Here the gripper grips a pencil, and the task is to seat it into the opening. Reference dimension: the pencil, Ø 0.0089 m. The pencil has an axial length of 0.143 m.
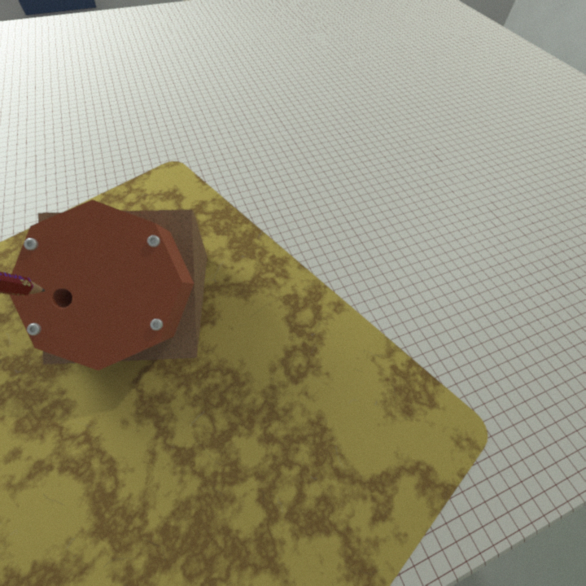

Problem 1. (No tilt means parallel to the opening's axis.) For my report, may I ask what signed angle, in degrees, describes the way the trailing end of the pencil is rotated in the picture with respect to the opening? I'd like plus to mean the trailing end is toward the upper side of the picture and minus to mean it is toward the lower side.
+6°
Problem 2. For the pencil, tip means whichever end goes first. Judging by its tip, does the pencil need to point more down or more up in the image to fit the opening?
up
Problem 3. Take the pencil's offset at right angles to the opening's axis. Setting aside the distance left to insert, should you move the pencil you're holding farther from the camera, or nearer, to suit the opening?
Farther
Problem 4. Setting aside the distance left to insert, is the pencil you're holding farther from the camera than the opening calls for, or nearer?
Nearer
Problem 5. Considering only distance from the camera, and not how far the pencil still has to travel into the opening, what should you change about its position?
Move it farther from the camera
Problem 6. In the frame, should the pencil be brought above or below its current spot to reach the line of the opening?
Below
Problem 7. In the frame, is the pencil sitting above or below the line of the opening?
Above
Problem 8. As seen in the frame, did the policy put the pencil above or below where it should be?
Above
